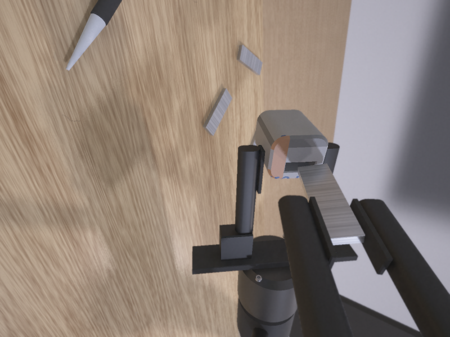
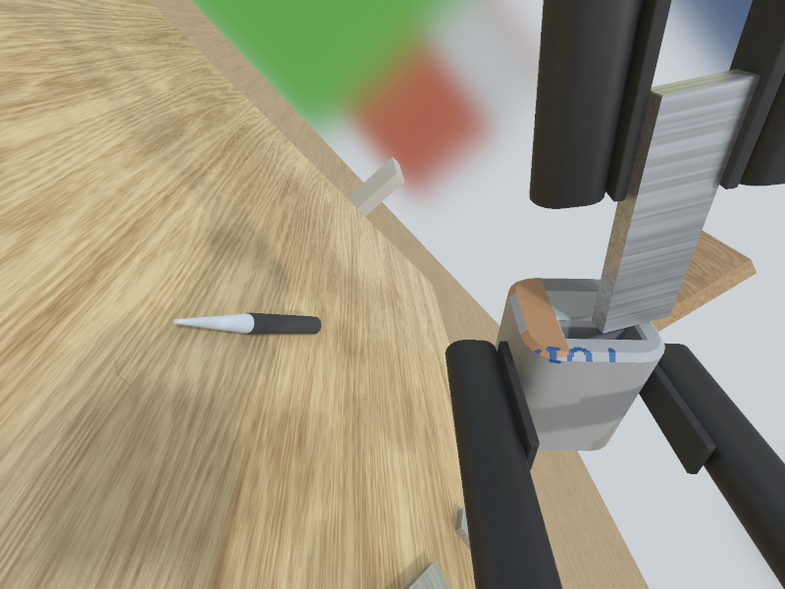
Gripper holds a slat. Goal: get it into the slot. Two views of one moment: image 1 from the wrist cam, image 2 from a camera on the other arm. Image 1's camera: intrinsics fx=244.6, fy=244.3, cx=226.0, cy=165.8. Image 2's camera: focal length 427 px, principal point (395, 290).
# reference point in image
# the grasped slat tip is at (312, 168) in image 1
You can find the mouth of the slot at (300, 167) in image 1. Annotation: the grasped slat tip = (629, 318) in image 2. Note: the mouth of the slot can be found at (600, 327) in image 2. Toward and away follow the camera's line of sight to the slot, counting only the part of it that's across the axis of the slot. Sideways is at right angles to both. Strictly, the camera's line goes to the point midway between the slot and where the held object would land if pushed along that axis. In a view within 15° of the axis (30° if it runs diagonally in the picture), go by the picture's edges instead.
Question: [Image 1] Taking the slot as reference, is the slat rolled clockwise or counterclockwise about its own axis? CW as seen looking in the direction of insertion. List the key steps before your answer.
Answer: Across its tip, its midline runs from (297, 170) to (326, 166)
Matched to the slot, that would run from (298, 167) to (326, 168)
So it's rolled about 12° counterclockwise
So: counterclockwise
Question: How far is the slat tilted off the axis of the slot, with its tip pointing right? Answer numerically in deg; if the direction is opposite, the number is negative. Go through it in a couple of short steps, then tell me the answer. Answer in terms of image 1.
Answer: Tip at (312, 168)
50 mm back along its center line: (341, 236)
If it were straight, that would be at (359, 235)
The difference has a component of 15.2 px left
At about 2.47 px/mm, that's 15.2 / 2.47 = 6.2 mm
Its back end leans asin(6.2 / 50) = 7° that way, so its tip points right
So: 7
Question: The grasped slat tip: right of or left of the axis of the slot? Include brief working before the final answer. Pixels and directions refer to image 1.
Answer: Tip at (312, 168), slot at (300, 167)
Gap along the axis ≈ 2.6 mm
Pushed straight in, it lands at (310, 165)
Its miss has a component of 9.3 px right
Scale that way ≈ 1.74 px/mm
Offset = 9.3 / 1.74 = 5.3 mm
So: right
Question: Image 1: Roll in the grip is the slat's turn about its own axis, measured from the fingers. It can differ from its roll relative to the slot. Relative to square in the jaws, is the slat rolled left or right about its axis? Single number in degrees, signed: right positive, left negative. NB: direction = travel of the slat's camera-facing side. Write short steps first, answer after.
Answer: Across its tip, its midline runs from (297, 170) to (326, 166)
Square in the fingers, that would run from (298, 167) to (326, 168)
So it's rolled about 12° left
So: -12
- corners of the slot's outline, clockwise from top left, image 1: (286, 163), (315, 162), (313, 170), (284, 172)
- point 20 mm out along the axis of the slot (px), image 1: (313, 188)
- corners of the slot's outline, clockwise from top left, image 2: (558, 318), (632, 319), (644, 338), (566, 336)
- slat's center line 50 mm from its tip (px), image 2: (696, 98)
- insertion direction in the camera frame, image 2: [-0.02, 0.77, 0.64]
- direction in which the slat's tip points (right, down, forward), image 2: [0.13, 0.76, 0.64]
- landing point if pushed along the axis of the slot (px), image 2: (625, 326)
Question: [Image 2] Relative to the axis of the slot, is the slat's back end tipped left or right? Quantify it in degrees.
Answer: left, 7°
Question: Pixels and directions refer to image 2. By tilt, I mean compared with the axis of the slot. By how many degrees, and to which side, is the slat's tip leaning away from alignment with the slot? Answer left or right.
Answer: 7 degrees, right
